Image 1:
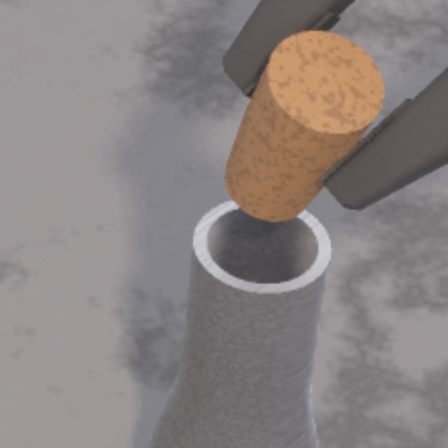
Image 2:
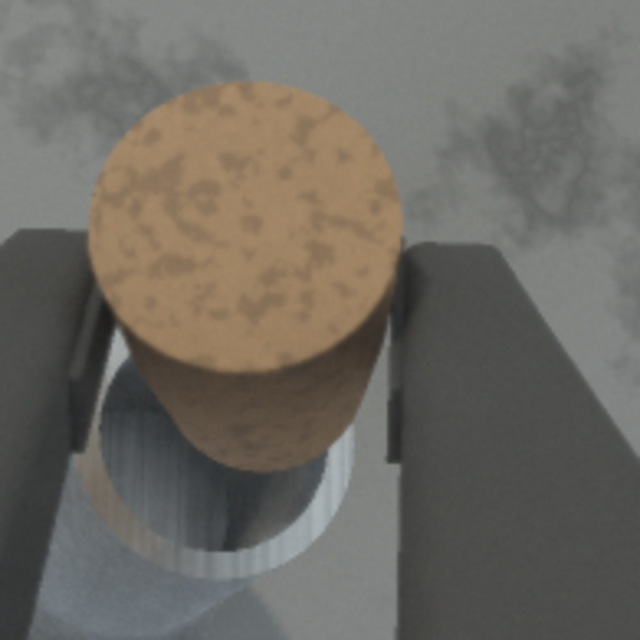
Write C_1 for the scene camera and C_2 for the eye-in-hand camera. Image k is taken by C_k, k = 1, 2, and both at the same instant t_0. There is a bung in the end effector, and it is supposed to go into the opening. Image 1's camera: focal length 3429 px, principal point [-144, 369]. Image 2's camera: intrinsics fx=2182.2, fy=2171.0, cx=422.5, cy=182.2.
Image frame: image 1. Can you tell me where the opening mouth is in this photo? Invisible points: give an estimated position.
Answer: [262, 244]
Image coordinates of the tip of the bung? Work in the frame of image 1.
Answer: [268, 182]
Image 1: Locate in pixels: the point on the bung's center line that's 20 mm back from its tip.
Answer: [301, 124]
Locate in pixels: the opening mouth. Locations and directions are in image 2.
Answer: [215, 434]
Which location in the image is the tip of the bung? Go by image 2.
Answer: [264, 373]
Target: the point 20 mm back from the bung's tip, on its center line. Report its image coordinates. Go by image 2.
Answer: [254, 291]
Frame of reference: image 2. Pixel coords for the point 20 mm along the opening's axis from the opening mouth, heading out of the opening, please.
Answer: [281, 378]
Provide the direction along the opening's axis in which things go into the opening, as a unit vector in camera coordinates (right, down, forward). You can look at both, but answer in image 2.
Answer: [-0.34, 0.33, 0.88]
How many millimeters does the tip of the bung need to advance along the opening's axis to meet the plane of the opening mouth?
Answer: 17 mm
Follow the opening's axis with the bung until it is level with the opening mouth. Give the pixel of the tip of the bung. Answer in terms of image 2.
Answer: [211, 420]
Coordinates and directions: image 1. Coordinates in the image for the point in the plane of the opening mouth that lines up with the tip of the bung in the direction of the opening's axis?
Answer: [259, 248]
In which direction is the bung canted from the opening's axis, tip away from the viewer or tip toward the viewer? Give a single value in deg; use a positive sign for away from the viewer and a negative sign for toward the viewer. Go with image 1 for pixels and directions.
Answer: 13
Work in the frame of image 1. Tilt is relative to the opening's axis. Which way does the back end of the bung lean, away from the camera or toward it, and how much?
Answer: Toward the camera, 13 degrees.
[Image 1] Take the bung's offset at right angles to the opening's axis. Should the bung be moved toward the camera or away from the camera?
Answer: away from the camera
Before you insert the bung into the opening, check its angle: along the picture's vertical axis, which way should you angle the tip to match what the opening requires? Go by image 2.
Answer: Up
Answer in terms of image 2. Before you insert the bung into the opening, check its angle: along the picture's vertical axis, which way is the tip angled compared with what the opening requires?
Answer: Down
